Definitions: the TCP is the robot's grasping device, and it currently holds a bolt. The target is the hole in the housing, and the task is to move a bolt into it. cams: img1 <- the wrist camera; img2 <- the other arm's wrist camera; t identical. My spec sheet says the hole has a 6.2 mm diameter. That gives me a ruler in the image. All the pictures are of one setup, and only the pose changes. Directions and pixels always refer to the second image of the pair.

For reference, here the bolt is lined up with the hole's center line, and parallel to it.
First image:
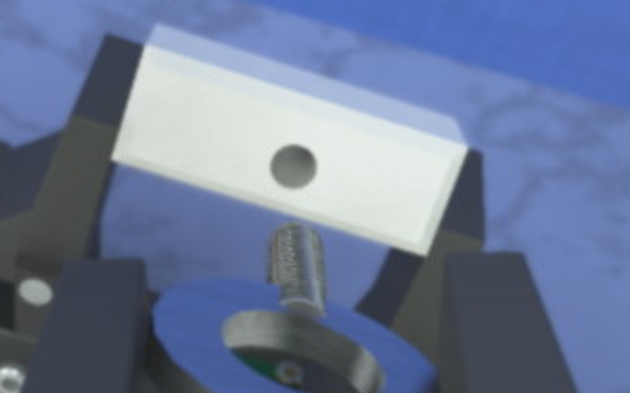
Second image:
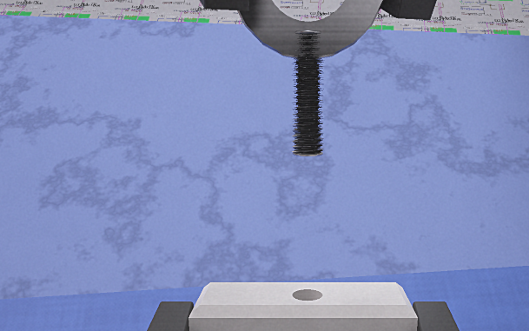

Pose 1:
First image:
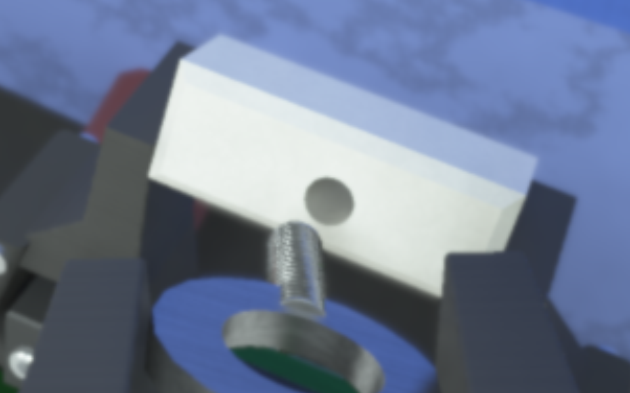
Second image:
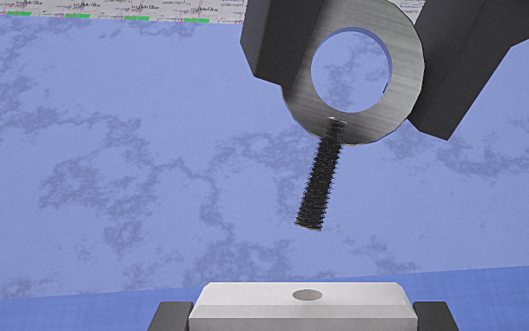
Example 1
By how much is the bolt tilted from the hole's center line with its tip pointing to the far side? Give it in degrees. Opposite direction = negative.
-7
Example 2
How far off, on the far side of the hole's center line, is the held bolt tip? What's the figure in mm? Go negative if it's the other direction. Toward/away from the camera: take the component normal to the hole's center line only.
0.0
